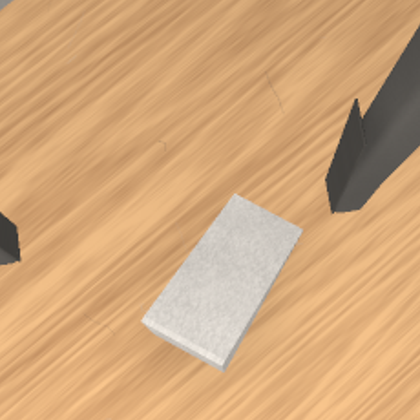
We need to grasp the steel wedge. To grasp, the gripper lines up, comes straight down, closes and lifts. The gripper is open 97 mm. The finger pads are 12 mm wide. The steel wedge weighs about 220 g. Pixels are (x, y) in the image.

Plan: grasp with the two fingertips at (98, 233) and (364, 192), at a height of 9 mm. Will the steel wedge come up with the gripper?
No.
